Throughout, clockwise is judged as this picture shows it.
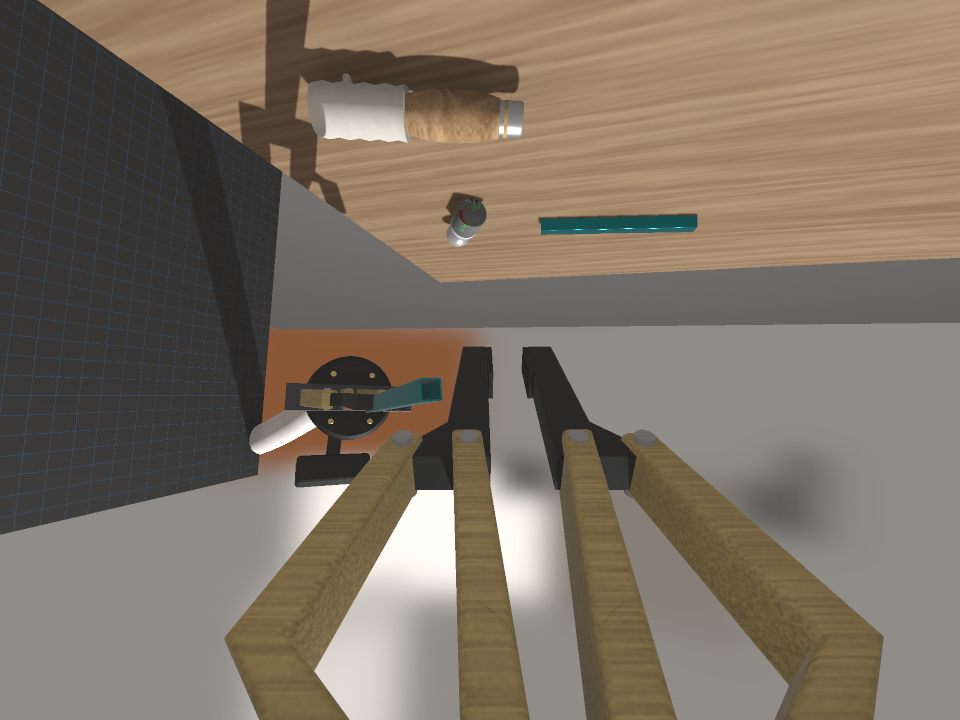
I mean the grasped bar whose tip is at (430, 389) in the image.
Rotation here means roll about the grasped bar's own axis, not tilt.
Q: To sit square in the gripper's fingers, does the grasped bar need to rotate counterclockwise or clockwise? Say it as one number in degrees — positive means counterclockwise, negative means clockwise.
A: -5

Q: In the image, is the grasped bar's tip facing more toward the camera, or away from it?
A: toward
